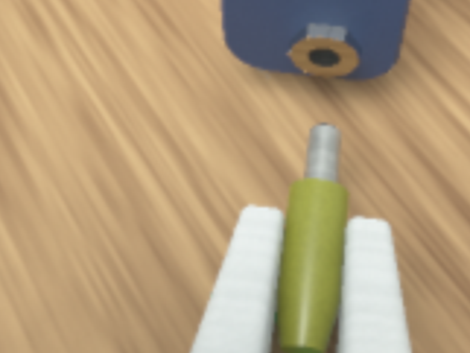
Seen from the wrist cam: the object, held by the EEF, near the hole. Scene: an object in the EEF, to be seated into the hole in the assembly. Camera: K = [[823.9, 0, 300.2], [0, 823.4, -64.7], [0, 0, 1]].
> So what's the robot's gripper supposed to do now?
Tilt the object's tail end 2° closer to the camera, pivoting on its leading end. Move the object 1.7 mm left and 3.0 mm closer to the camera. Then guide it straight in.
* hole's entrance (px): x=324, y=57
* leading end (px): x=326, y=128
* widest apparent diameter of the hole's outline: 33 px
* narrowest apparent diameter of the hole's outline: 19 px
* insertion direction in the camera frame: [0.12, -0.72, 0.68]
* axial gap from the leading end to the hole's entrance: 12.1 mm
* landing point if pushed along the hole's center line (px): x=332, y=68
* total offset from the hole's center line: 3.4 mm
